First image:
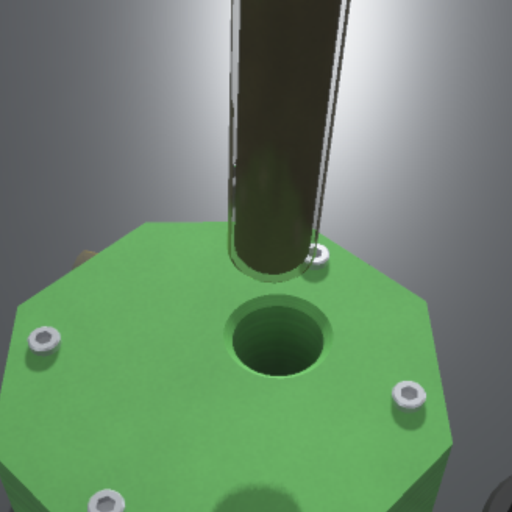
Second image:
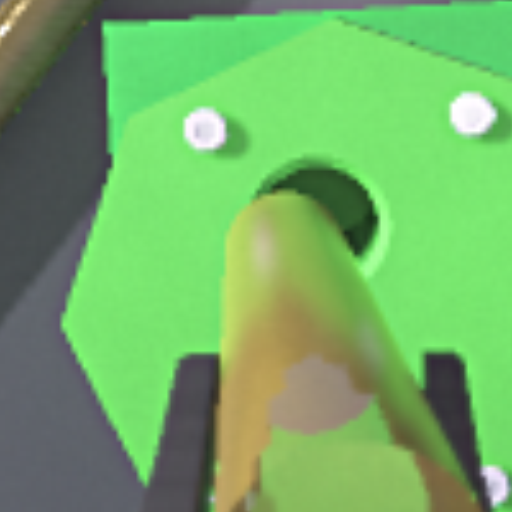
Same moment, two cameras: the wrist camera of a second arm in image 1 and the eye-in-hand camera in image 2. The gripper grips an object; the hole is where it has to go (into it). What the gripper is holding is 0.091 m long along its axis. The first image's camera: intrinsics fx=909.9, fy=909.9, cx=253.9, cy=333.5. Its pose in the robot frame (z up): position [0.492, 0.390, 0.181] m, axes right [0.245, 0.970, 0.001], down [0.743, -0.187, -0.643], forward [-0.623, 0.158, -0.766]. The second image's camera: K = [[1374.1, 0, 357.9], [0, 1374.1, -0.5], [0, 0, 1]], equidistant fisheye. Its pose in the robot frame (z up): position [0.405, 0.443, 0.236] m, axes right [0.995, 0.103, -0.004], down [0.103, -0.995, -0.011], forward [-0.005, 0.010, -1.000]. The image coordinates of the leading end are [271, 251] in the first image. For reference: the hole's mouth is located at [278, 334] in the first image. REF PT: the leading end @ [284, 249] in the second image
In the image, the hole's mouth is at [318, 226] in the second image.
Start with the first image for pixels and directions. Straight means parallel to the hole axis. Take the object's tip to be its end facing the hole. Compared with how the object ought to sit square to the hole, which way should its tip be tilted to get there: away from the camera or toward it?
Toward it

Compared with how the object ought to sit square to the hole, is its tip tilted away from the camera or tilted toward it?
Away from the camera

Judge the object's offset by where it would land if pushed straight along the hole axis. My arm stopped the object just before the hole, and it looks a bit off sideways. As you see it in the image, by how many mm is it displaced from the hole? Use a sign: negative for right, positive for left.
+1.4 mm

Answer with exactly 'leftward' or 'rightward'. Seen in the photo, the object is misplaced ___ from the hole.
leftward

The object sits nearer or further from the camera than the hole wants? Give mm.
Further, 3.0 mm.

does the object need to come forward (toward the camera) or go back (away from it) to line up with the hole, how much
forward, 3.0 mm

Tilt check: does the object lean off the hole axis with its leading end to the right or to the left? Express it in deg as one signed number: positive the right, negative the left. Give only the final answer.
-2

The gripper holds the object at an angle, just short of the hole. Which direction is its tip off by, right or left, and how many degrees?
Left, 2 degrees
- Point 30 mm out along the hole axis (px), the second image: [309, 272]
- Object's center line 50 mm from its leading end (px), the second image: [308, 361]
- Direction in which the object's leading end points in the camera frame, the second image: [-0.09, 0.01, 1.00]
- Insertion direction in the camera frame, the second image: [0.00, 0.01, 1.00]
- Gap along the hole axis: 15.5 mm
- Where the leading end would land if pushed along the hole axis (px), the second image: [292, 228]
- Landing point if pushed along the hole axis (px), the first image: [270, 320]

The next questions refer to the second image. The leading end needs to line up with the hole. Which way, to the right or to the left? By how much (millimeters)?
Right, 3.3 mm

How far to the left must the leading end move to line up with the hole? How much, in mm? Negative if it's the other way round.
-3.3
